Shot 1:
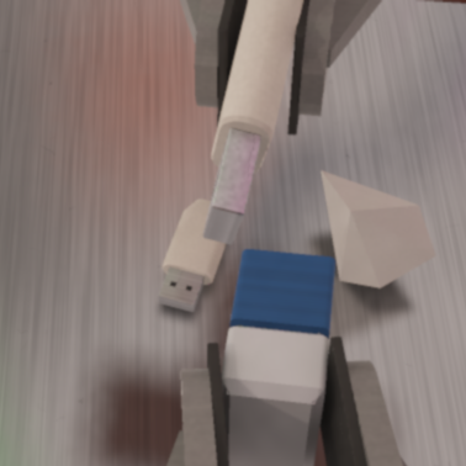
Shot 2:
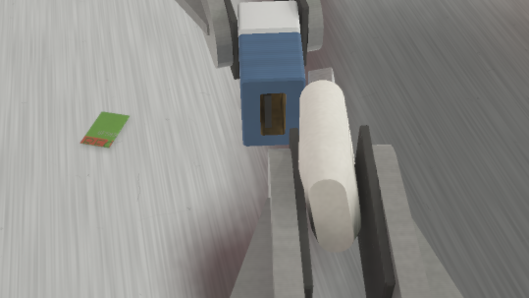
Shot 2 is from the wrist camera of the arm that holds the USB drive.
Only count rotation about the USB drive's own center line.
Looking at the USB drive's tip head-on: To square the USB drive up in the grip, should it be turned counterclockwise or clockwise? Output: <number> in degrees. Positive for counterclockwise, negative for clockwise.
10

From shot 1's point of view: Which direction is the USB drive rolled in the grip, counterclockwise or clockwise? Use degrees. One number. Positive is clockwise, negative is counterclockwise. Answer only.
10

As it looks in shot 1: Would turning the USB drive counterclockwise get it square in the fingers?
Yes

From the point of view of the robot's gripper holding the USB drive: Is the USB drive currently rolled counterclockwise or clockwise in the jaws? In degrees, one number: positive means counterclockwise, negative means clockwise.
10
